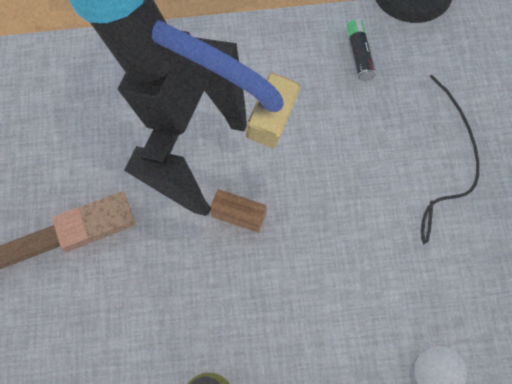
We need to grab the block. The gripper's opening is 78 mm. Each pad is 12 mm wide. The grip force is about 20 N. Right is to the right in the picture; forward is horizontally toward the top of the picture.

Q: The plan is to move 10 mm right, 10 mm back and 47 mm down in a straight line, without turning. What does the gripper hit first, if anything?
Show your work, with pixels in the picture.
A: Path of the gripper's tip: [221, 167] to [234, 197]
Height above the table: 63 mm to 16 mm
Nothing is in the way.
Answer: Nothing
